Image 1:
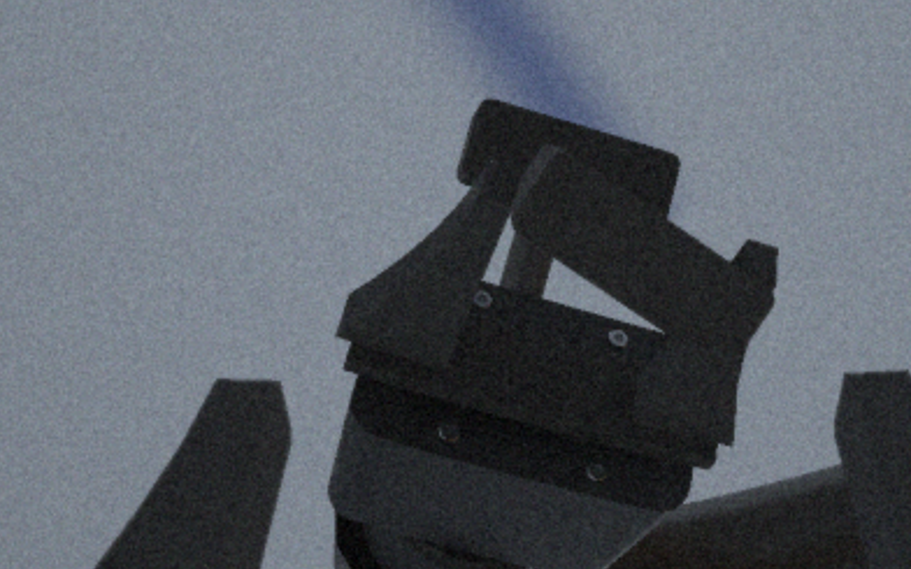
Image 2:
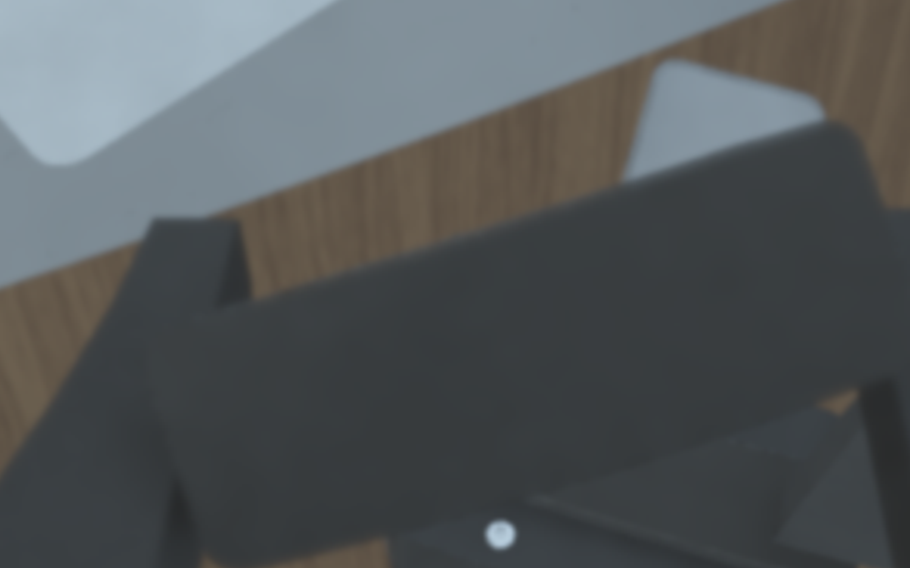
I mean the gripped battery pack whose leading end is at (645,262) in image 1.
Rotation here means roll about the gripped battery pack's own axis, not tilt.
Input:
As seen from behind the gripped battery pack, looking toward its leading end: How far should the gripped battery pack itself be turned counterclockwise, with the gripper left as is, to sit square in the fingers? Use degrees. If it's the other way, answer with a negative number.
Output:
-17
